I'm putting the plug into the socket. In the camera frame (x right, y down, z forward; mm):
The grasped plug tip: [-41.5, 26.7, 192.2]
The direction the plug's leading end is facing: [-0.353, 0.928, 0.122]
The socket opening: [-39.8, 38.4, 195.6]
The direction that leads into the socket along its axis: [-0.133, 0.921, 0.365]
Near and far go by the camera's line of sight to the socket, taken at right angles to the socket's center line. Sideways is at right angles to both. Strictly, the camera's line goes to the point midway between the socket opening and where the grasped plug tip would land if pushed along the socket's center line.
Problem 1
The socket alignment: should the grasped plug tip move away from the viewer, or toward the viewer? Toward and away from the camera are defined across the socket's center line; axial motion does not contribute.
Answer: Toward

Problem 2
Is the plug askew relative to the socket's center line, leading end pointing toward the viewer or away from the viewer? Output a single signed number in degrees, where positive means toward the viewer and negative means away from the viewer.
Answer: 11

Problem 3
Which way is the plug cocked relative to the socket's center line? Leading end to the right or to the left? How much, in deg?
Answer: 15° left

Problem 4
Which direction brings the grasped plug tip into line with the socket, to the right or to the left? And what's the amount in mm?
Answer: 3 mm right
